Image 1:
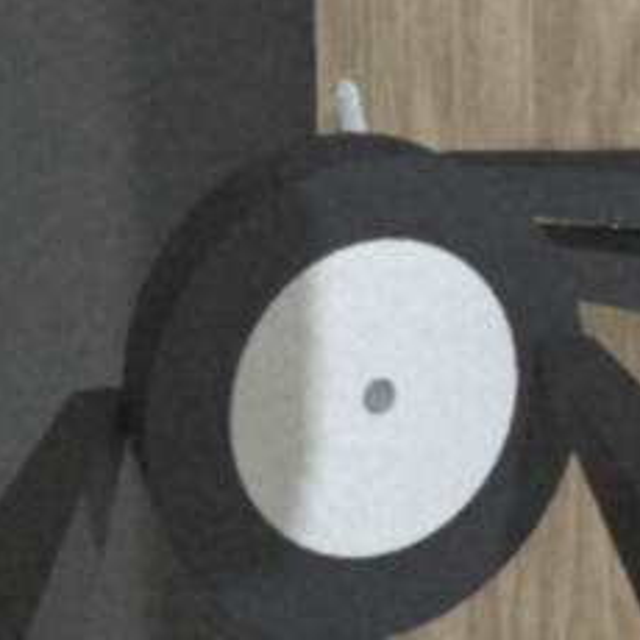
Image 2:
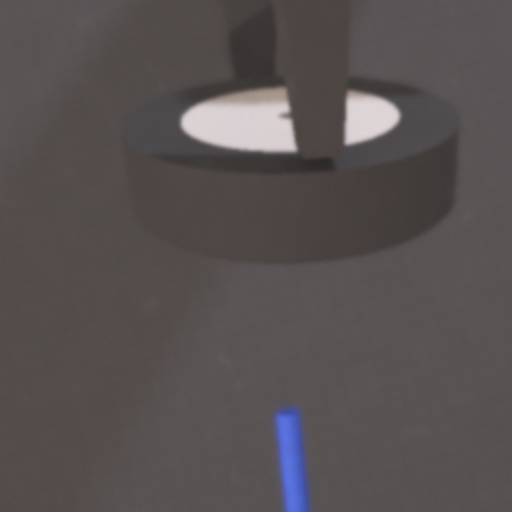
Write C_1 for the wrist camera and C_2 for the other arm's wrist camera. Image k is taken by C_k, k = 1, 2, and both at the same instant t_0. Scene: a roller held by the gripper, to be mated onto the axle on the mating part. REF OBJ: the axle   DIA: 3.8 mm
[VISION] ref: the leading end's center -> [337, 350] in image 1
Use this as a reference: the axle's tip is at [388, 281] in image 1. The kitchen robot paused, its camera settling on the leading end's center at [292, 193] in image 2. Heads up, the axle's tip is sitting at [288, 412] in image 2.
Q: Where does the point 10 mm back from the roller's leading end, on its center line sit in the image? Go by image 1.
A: [367, 383]
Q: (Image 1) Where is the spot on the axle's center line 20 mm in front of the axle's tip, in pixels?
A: [401, 338]
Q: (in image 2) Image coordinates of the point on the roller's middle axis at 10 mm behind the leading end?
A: [290, 137]
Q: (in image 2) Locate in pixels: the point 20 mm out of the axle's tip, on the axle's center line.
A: [275, 292]
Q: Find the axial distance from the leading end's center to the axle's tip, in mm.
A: 34.8
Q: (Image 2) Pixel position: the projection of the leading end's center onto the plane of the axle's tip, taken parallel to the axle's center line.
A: [312, 390]
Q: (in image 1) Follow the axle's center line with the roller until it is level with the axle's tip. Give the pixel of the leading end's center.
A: [326, 249]
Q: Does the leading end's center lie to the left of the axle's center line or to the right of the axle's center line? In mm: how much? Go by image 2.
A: 4.5 mm right
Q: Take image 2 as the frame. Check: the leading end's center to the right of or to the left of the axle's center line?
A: Right
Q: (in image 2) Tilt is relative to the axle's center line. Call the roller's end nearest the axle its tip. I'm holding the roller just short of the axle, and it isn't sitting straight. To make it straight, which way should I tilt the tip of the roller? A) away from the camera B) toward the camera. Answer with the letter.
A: B
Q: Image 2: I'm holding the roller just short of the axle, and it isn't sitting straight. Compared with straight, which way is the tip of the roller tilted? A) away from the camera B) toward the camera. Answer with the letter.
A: A
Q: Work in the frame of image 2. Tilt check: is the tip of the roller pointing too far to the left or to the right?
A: left
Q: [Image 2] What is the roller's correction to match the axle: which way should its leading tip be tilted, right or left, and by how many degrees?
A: Right, 3 degrees
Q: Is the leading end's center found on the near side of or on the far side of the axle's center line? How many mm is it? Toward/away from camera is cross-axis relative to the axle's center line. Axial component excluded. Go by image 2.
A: 9.9 mm to the far side
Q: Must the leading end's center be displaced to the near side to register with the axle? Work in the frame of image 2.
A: Yes
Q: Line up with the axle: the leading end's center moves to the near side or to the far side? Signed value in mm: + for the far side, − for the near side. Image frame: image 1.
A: +6.7
